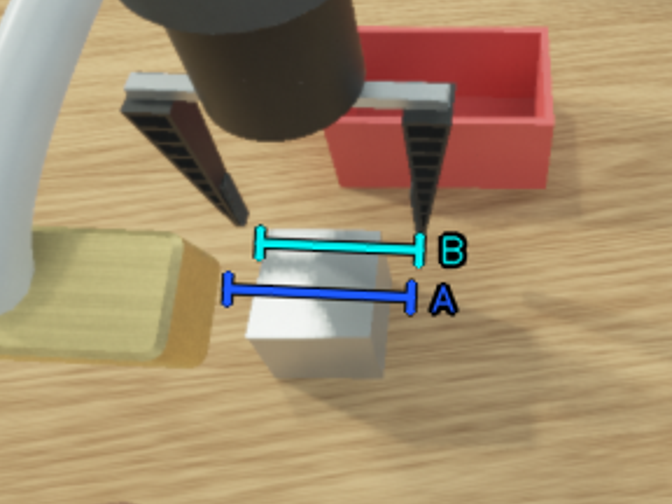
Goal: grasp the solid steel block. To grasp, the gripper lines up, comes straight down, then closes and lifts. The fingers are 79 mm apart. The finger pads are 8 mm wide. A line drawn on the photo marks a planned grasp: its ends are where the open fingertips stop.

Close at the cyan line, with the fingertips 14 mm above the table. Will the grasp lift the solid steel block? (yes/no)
no
